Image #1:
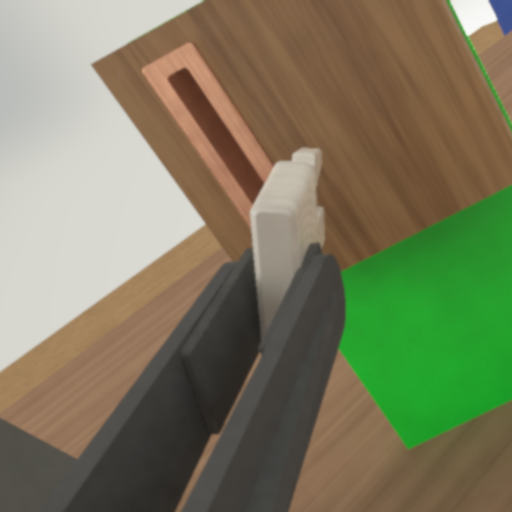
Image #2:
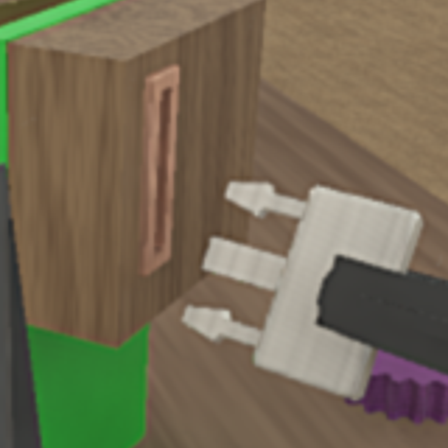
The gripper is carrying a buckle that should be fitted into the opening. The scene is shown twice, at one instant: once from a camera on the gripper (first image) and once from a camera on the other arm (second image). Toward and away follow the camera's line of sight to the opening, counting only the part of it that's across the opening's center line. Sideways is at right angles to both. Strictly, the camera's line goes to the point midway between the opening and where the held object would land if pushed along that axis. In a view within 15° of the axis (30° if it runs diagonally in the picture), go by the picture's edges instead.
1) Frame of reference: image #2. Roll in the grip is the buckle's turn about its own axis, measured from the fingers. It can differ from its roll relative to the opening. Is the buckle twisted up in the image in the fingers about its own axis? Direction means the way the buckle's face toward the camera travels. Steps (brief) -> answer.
Across its leading end, its midline runs from (185, 323) to (233, 184)
Square in the fingers, that would run from (190, 323) to (229, 182)
So it's rolled about 9° up in the image
So: Yes

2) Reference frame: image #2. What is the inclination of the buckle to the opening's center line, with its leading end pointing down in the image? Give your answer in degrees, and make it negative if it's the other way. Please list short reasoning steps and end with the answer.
Leading end at (209, 253)
20 mm back along its center line: (295, 279)
If it were straight, that would be at (298, 273)
The difference has a component of 6.4 px down in the image
At about 4.85 px/mm, that's 6.4 / 4.85 = 1.3 mm
Its back end leans asin(1.3 / 20) = 4° that way, so its leading end points up in the image
So: -4

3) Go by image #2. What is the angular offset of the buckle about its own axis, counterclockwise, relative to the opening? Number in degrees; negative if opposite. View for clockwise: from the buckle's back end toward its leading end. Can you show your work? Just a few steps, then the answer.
Across its leading end, its midline runs from (185, 323) to (233, 184)
Matched to the opening, that would run from (202, 318) to (217, 185)
So it's rolled about 30° clockwise
So: -30

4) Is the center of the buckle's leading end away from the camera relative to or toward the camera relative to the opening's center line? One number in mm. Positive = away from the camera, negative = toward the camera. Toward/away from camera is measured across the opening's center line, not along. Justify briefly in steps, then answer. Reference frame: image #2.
Image #2: leading end at (209, 253), opening at (162, 173)
Image #1: leading end at (314, 221), opening at (229, 150)
Let g be the gap along the axis, d the offset away from image #2's camera, and s the offset downward in image #2
s ≈ 14.4 mm
In image #2 it looks 13.4 mm out along the axis: 0.91 g + 0.41 d - 0.01 s = 13.4
In image #1 it looks 0.7 mm out along the axis: 0.33 g - 0.69 d + 0.65 s = 0.7
Solving: g = 7.6 mm, d = 16.2 mm
So: 16.2

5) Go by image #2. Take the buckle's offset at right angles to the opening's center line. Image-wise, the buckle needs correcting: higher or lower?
Higher

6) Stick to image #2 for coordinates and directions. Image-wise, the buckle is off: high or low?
Low

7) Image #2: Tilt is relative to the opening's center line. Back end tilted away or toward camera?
toward

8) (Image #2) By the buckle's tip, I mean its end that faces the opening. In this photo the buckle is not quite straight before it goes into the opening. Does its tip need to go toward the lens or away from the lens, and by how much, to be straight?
Toward the lens, 2°
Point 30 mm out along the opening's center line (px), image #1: (193, 193)
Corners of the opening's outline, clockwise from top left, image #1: (165, 77), (186, 65), (287, 217), (267, 227)
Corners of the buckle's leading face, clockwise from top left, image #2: (230, 181), (237, 186), (189, 324), (182, 321)
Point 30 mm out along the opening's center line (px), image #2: (301, 200)
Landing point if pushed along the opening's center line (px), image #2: (177, 246)
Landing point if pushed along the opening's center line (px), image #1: (318, 209)
